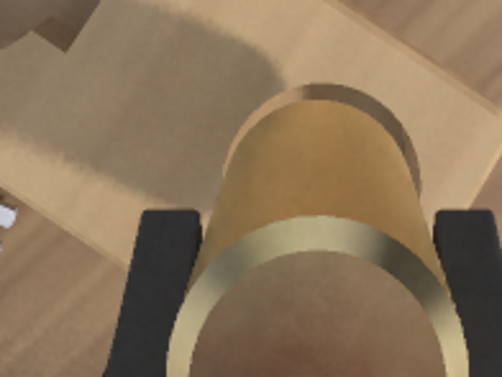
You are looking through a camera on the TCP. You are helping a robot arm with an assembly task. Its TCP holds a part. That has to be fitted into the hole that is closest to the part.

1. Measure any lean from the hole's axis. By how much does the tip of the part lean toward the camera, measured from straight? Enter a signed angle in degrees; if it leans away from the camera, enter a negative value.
-1.7°
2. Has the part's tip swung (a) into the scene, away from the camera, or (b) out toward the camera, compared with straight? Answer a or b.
a
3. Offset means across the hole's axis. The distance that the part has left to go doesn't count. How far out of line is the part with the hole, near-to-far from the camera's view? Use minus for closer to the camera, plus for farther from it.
-2.4 mm
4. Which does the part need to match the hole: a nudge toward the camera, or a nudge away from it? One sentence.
It needs a nudge away from the camera.
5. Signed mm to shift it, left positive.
-0.8 mm
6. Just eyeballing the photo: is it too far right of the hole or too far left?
It's too far left.
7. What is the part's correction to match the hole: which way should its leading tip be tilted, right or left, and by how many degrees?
Left, 3.3 degrees
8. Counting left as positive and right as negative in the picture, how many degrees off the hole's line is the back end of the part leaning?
3.3°
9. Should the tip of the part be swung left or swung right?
It should be swung left.
